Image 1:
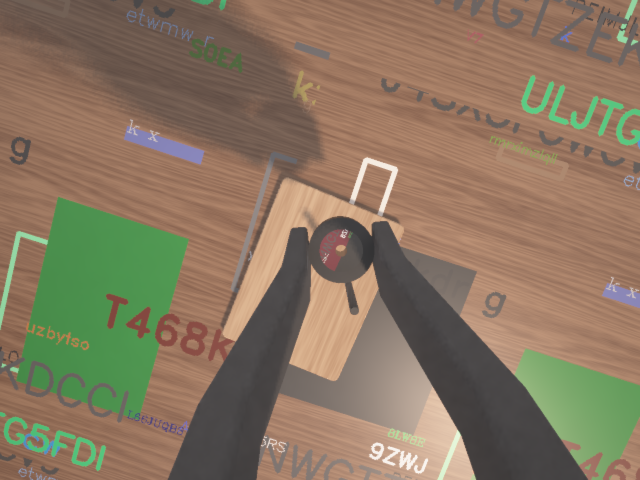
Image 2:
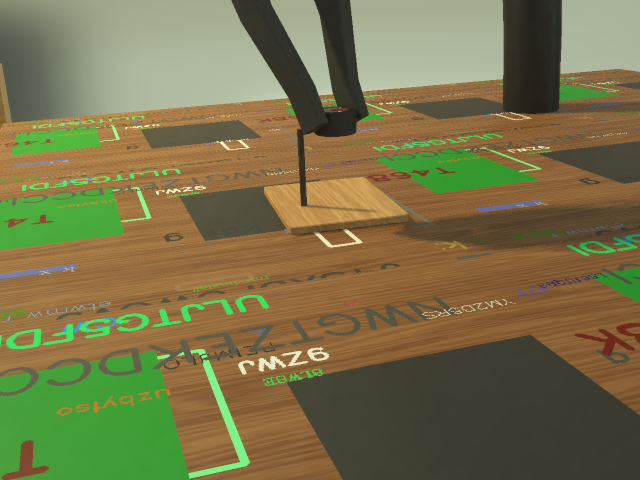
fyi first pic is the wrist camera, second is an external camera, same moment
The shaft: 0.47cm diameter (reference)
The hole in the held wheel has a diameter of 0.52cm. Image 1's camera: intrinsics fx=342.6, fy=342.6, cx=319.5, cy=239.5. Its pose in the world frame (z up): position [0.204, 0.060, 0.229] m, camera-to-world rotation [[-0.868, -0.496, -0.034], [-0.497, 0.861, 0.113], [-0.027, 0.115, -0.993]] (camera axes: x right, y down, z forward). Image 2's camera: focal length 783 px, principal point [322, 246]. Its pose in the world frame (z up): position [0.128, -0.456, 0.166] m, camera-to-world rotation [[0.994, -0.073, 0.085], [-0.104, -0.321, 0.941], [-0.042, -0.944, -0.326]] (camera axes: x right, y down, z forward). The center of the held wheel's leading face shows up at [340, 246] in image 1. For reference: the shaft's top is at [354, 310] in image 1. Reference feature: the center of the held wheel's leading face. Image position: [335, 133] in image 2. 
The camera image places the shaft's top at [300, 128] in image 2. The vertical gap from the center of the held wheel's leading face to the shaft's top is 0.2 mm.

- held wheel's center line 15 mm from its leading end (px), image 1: [341, 250]
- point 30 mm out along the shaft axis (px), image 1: [359, 334]
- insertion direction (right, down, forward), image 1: [0.03, -0.12, 0.99]
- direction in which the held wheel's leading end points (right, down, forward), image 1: [0.03, -0.12, 0.99]
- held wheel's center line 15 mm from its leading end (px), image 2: [334, 111]
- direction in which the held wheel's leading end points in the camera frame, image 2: [0.04, 0.94, 0.32]
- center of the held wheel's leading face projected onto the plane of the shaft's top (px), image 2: [335, 133]
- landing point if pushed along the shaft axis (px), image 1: [340, 245]
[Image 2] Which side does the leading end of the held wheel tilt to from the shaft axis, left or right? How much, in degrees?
0°
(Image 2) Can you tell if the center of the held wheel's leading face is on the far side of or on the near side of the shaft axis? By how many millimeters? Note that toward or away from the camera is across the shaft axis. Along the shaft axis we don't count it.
near side, 22.6 mm
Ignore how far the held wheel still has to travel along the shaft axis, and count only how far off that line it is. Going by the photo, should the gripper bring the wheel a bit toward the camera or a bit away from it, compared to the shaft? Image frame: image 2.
A bit away from the camera, 22.6 mm.
